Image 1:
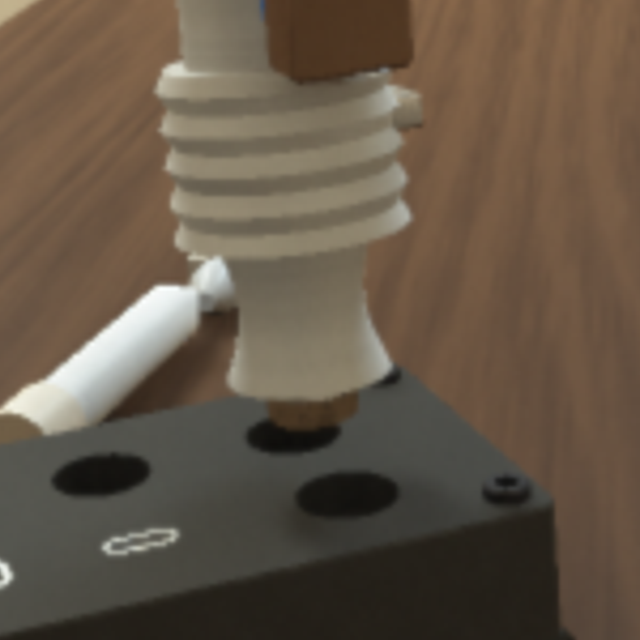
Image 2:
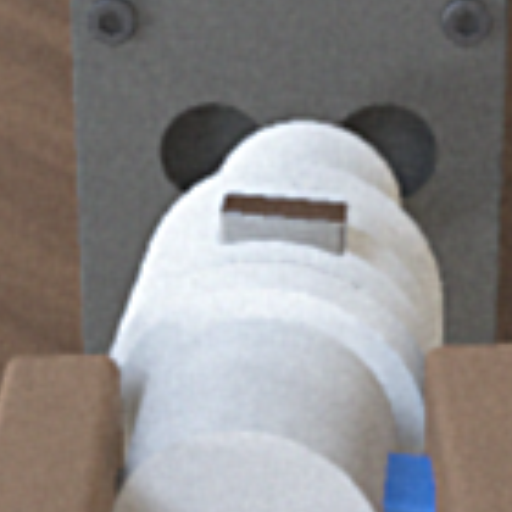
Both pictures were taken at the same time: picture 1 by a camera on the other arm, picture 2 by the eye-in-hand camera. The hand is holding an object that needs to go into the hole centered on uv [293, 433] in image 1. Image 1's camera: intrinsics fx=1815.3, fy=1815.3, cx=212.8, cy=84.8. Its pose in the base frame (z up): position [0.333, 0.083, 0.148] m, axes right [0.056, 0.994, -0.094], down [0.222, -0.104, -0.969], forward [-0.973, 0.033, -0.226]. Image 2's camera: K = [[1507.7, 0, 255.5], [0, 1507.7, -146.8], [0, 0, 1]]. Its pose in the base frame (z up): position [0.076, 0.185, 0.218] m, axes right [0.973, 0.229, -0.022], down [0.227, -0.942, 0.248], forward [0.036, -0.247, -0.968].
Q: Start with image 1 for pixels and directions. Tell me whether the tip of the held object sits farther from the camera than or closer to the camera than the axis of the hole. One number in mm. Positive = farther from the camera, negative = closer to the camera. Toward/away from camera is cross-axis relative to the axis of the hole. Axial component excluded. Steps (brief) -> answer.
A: Image 1: tip at [314, 413], hole at [293, 433]
Image 2: tip at [311, 186], hole at [213, 153]
Let g be the gap along the axis, d the offset away from image 1's camera, and s the offset to the right in image 1
s ≈ 3.2 mm
In image 1 it looks 2.4 mm out along the axis: 0.91 g + 0.41 d = 2.4
In image 2 it looks 12.7 mm across the axis (right is positive): -0.98 d + 0.19 s = 12.7
Solving: g = 8.2 mm, d = -12.3 mm
Answer: -12.3
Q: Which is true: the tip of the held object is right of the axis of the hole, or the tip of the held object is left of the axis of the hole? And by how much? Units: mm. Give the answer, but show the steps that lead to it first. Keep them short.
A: Tip at [314, 413], hole at [293, 433]
Gap along the axis ≈ 8.1 mm
Pushed straight in, it lands at [318, 468]
Its miss has a component of 22.6 px right
Scale that way ≈ 7.01 px/mm
Offset = 22.6 / 7.01 = 3.2 mm
Answer: Right, 3.2 mm
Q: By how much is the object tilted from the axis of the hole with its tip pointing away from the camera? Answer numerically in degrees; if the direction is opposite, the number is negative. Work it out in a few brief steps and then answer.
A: If it were straight, the object would be seen about 66° from end-on
It's seen about 72° from end-on
Its back end leans 72 - 66 = 6° farther from the camera, so its tip points closer to the camera
Answer: -6
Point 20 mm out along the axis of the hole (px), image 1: [281, 304]
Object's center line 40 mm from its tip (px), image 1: [281, 130]
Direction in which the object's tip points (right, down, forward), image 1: [0.12, 0.98, 0.14]
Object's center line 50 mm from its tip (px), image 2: [267, 431]
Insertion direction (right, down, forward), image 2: [0.02, -0.25, 0.97]
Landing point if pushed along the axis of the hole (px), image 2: [310, 158]
